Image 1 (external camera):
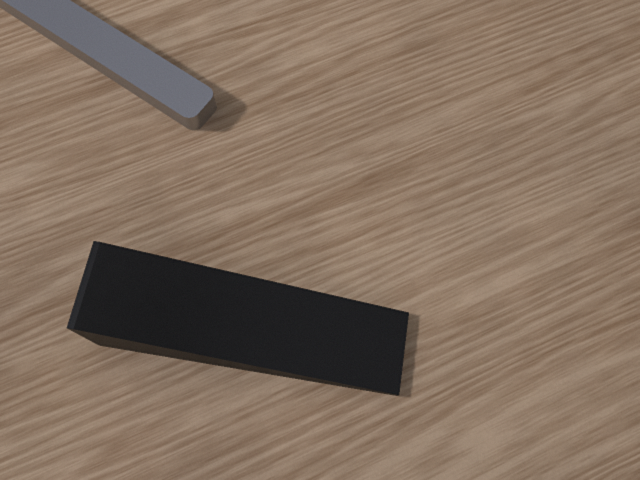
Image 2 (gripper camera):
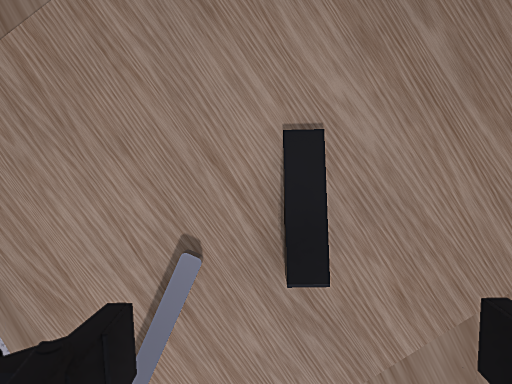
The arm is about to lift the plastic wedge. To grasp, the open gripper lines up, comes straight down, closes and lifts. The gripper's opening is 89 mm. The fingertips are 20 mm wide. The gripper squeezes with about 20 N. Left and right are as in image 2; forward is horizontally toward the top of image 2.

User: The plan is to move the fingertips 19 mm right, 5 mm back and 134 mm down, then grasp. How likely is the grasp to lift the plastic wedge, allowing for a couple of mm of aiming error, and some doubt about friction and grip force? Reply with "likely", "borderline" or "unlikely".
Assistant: unlikely

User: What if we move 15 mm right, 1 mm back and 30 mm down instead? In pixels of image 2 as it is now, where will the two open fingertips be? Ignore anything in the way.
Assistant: [206, 296] and [474, 293]

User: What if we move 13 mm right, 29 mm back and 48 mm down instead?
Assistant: [209, 348] and [440, 346]
